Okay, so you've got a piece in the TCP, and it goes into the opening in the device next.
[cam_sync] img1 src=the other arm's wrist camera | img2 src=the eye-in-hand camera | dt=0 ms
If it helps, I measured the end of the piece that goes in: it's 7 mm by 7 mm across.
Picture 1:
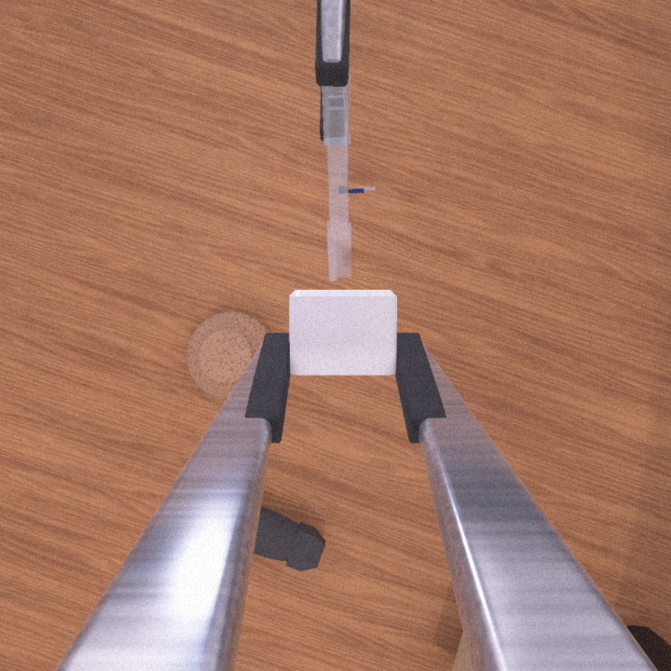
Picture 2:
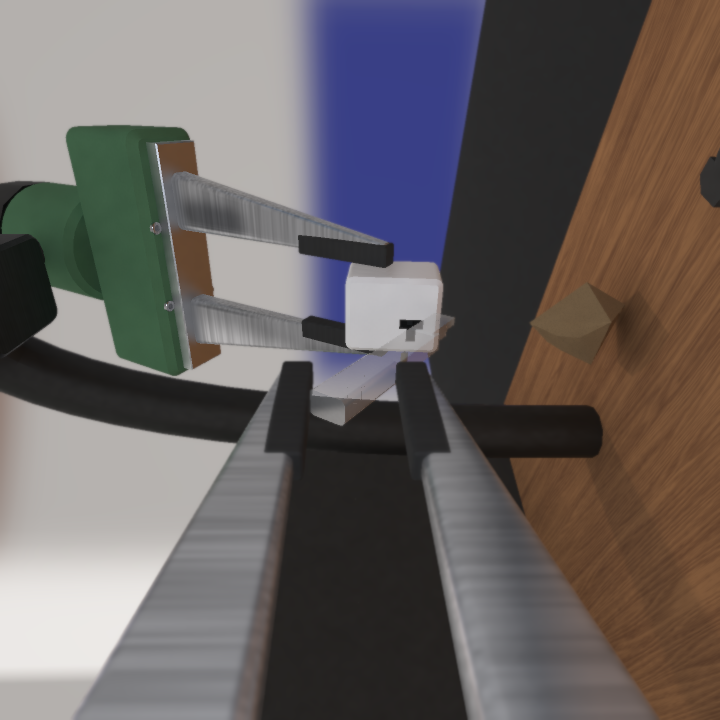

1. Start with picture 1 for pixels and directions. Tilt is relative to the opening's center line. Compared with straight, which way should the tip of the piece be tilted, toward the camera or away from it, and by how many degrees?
Toward the camera, 30°
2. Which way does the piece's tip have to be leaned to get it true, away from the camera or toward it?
Toward
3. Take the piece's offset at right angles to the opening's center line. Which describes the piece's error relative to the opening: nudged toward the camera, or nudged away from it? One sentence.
It's nudged away from the camera.
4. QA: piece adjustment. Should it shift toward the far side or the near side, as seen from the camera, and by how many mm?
Near side, 10.0 mm
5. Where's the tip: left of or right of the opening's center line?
Left
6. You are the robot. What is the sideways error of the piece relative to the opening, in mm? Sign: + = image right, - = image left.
-5.2 mm
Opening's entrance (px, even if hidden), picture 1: (357, 292)
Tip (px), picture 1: (340, 275)
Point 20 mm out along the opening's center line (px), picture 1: (357, 221)
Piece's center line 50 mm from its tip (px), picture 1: (336, 94)
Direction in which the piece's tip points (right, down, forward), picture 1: [0.03, 0.83, 0.56]
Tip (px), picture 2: (444, 324)
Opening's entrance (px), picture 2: (410, 330)
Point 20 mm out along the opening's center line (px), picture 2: (413, 357)
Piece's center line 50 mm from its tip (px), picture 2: (358, 384)
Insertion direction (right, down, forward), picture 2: [0.06, -0.46, 0.89]
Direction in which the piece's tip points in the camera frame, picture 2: [0.55, -0.35, 0.75]
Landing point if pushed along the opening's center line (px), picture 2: (442, 318)
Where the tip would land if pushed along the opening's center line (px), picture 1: (340, 292)
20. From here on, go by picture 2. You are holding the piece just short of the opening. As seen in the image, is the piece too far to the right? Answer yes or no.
Yes
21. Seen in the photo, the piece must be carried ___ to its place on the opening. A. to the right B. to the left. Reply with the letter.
B
